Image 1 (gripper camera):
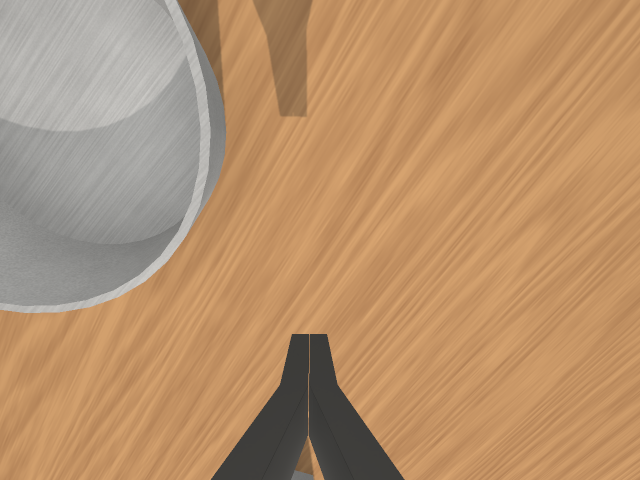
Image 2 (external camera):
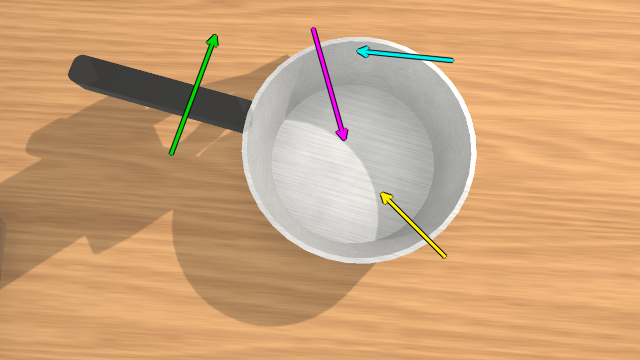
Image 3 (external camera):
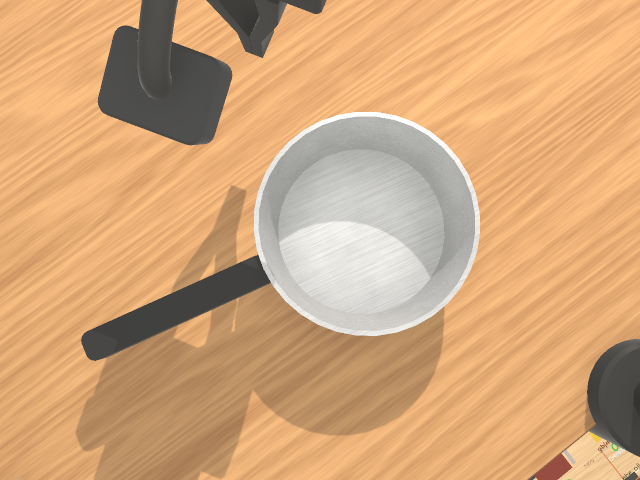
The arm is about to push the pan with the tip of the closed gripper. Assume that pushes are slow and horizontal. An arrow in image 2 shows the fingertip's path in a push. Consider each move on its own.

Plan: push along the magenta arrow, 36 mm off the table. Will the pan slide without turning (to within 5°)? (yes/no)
yes

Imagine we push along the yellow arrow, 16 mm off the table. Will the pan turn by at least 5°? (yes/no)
no

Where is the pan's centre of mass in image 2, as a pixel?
(343, 153)
